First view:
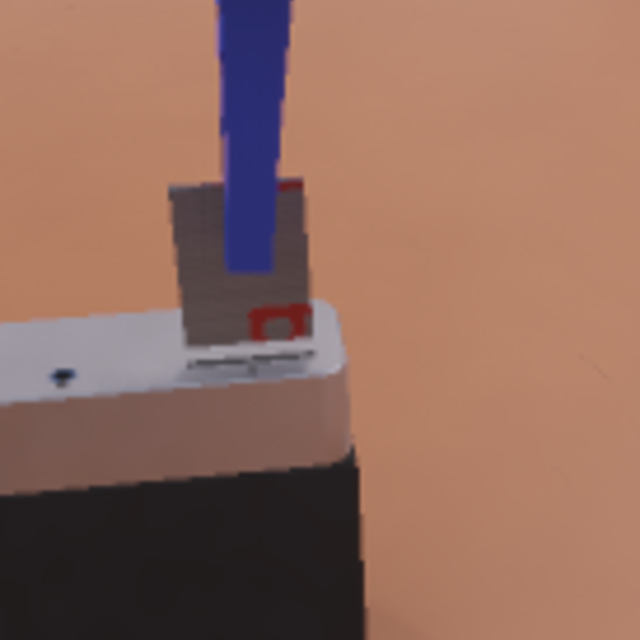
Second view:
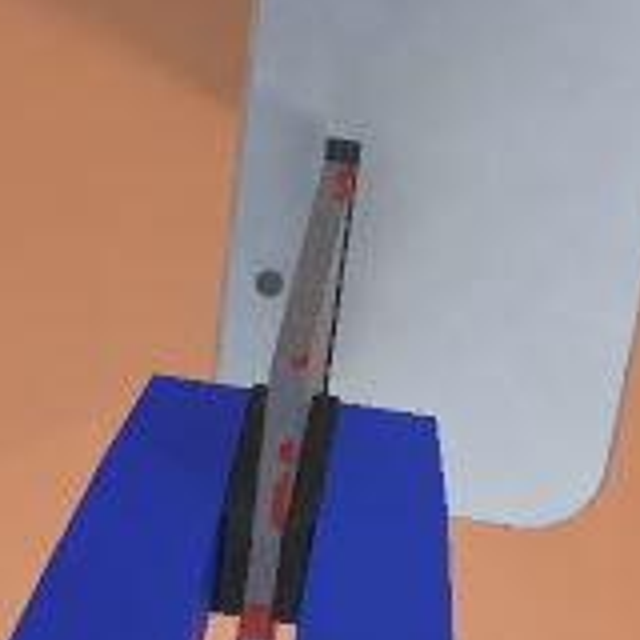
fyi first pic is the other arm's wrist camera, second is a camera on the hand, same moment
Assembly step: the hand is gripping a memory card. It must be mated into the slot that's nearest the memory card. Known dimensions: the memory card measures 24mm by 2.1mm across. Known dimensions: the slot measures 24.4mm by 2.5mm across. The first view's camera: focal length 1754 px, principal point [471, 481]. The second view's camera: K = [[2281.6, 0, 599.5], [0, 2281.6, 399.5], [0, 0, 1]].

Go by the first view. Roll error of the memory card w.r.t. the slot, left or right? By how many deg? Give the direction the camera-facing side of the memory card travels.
0°
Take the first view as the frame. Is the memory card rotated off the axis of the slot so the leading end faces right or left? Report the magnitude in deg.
0°
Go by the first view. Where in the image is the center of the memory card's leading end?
[249, 341]
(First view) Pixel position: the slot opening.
[251, 359]
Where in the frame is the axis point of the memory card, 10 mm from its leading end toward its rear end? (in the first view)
[245, 293]
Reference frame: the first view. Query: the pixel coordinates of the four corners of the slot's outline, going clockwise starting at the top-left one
[186, 361], [315, 350], [316, 357], [186, 368]
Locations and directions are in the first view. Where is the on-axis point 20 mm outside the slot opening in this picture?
[242, 263]
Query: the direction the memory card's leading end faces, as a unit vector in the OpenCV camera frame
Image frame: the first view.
[0.01, 0.84, 0.54]
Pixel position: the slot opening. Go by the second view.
[324, 291]
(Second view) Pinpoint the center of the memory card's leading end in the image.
[318, 313]
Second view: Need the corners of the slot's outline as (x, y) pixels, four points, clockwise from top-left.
[327, 136], [362, 142], [321, 436], [288, 431]
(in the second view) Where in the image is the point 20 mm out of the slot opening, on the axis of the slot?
[295, 416]
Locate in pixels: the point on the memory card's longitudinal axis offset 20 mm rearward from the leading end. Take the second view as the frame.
[288, 444]
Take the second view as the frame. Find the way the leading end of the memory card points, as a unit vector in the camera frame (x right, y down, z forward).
[-0.01, -0.46, 0.89]
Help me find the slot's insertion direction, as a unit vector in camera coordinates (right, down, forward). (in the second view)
[-0.01, -0.46, 0.89]
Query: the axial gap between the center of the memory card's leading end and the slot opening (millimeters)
3.9
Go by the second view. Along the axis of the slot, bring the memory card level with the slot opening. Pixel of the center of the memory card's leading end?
[324, 291]
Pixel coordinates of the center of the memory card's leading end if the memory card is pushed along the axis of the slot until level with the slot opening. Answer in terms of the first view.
[251, 359]
